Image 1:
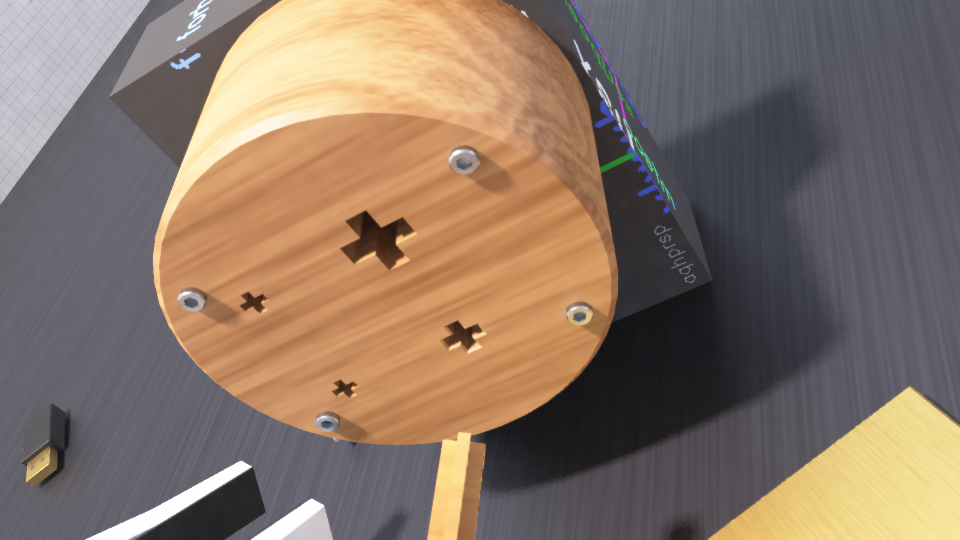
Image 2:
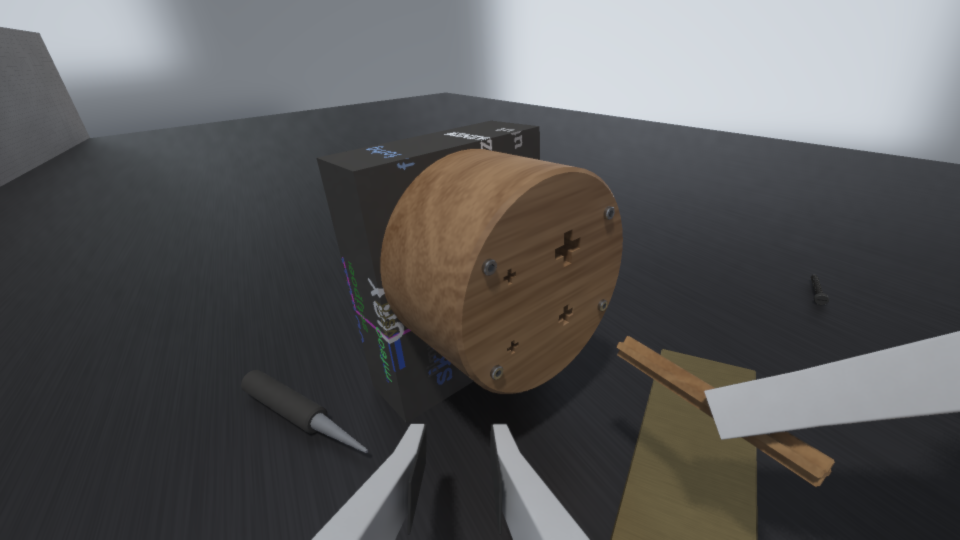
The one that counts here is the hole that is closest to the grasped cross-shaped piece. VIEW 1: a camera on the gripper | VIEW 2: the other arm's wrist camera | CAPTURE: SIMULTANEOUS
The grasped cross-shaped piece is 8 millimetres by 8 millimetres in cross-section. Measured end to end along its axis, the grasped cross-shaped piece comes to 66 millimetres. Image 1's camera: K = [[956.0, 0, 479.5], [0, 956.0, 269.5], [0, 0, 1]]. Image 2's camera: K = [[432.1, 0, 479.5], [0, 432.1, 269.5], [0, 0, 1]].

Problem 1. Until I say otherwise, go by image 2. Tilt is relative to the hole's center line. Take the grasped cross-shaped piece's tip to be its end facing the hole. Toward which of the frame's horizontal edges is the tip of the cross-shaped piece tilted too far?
Toward the top edge
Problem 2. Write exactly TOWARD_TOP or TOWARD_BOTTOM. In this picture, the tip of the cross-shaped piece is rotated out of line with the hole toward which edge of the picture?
TOWARD_TOP
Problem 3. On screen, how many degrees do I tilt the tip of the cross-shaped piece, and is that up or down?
4.9°, down
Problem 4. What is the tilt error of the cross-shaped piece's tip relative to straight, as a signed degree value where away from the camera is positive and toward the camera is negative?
+5.8°
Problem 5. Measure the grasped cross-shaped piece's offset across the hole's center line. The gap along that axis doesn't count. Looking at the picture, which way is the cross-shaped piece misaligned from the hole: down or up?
Down
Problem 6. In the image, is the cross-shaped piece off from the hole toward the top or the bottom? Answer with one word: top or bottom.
bottom
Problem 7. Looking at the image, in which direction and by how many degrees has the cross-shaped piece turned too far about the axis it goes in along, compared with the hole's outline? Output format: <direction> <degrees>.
clockwise 33.1
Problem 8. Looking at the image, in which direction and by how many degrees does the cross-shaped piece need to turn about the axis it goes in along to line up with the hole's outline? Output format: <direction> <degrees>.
counterclockwise 33.1
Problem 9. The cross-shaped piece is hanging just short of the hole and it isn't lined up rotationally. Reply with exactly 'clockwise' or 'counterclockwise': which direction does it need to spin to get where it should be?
counterclockwise
